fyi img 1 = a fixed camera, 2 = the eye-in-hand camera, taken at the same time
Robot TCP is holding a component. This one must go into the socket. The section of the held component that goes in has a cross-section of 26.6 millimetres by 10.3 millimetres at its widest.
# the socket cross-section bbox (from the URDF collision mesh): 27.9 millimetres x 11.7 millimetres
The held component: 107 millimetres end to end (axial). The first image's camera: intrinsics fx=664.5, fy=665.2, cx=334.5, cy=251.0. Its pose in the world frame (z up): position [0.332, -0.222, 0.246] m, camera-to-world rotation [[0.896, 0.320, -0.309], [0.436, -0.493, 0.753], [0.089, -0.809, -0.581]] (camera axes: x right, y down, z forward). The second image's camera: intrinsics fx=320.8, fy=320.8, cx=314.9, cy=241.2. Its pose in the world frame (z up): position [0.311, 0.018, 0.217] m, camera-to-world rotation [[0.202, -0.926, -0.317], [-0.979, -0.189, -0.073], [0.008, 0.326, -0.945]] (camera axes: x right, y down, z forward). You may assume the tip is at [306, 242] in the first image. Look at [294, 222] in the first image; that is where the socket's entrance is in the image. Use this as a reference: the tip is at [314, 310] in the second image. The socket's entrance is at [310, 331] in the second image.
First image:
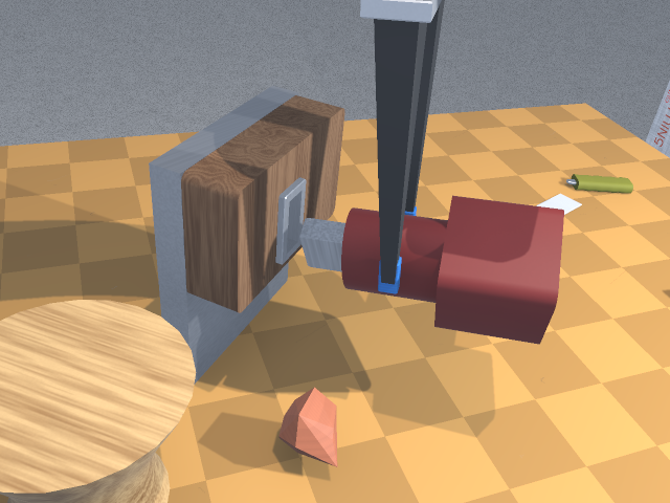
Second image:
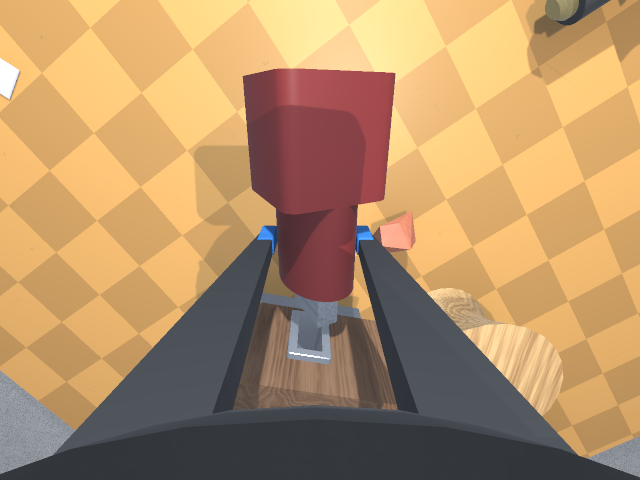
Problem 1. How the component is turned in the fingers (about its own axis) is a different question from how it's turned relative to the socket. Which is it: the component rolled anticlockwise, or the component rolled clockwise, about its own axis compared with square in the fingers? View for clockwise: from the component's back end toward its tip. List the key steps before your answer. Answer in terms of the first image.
Across its tip, its midline runs from [303, 252] to [309, 233]
Square in the fingers, that would run from [303, 248] to [309, 237]
So it's rolled about 27° anticlockwise
=> anticlockwise
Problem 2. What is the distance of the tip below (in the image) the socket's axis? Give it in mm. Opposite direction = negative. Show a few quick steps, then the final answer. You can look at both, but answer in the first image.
Tip at [306, 242], socket at [294, 222]
Gap along the axis ≈ 7.3 mm
Pushed straight in, it lands at [292, 237]
Its miss has a component of 15.0 px toward the bottom of the picture
Scale that way ≈ 2.22 px/mm
Offset = 15.0 / 2.22 = 6.8 mm
=> 6.8
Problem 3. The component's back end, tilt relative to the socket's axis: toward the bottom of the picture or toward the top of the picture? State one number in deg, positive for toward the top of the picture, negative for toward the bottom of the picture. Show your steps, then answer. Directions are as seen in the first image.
Tip at [306, 242]
50 mm back along its center line: [416, 258]
If it were straight, that would be at [410, 278]
The difference has a component of 20.9 px toward the top of the picture
At about 2.32 px/mm, that's 20.9 / 2.32 = 9.0 mm
Its back end leans asin(9.0 / 50) = 10° that way, so its tip points toward the bottom of the picture
=> 10
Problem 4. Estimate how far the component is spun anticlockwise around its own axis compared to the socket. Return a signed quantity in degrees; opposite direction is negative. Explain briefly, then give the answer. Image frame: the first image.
Across its tip, its midline runs from [303, 252] to [309, 233]
Matched to the socket, that would run from [303, 248] to [309, 237]
So it's rolled about 27° anticlockwise
=> 27
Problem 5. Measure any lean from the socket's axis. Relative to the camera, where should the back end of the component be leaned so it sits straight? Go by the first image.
Toward the camera
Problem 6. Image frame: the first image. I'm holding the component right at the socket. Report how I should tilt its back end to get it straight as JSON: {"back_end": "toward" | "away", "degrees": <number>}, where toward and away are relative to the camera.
{"back_end": "toward", "degrees": 6}
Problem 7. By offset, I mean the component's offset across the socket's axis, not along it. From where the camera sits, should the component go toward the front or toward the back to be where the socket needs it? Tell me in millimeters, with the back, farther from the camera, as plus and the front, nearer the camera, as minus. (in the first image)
-3.7 mm
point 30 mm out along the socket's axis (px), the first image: [355, 243]
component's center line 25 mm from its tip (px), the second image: [314, 267]
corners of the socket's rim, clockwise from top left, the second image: [299, 314], [321, 317], [322, 351], [297, 347]
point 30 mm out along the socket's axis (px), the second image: [321, 277]
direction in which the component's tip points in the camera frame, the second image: [0.00, 0.91, 0.41]
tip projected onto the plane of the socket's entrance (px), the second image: [312, 323]
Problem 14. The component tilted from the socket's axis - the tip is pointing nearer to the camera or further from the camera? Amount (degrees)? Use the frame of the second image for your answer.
6° further
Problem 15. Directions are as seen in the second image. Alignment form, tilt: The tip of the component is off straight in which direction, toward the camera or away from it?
The tip is off straight by 6° away from the camera.
